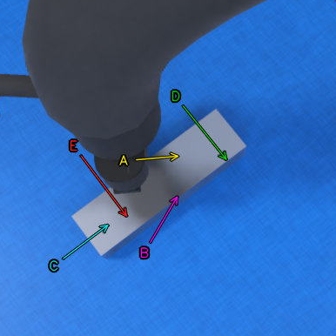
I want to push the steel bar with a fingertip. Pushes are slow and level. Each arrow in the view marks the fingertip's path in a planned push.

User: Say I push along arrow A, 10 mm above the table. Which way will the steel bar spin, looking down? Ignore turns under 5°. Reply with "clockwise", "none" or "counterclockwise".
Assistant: clockwise

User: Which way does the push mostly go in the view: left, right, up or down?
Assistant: right

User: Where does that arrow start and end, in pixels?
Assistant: From (135, 159) to (177, 156)
